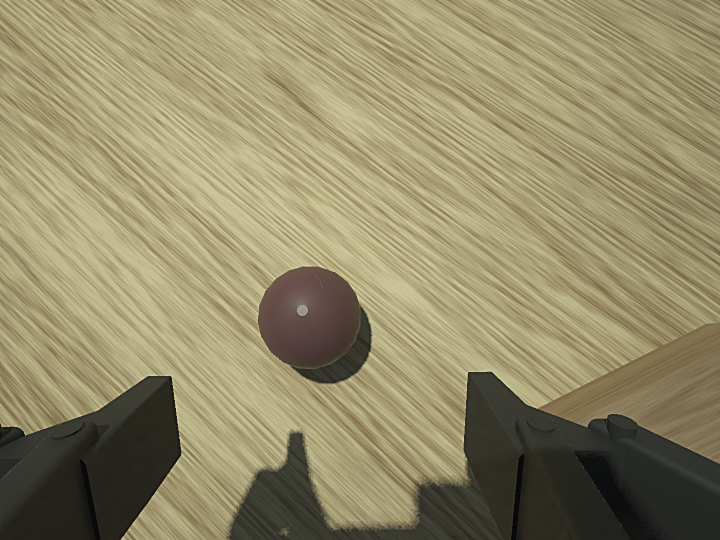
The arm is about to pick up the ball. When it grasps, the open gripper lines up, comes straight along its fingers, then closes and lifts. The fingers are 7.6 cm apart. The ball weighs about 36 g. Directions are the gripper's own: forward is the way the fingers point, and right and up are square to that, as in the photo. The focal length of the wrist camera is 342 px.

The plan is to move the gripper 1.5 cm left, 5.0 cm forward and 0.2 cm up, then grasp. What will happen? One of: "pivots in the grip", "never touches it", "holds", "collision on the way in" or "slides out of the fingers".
never touches it

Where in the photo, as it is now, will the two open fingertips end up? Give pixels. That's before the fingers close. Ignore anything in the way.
(202, 335) and (390, 333)
